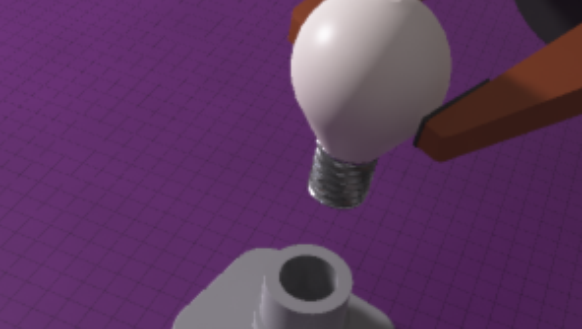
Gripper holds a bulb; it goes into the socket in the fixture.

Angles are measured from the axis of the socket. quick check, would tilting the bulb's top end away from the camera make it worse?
yes
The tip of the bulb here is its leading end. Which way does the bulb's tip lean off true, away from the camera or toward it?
Toward
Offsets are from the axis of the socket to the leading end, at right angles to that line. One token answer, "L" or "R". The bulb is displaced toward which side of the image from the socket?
R
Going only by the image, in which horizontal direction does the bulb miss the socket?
Rightward
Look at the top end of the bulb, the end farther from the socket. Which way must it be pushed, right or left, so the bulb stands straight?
Left
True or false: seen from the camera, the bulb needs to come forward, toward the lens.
True
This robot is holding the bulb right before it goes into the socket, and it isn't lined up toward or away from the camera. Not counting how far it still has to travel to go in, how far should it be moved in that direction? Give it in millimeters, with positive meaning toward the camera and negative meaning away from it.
+4.6 mm
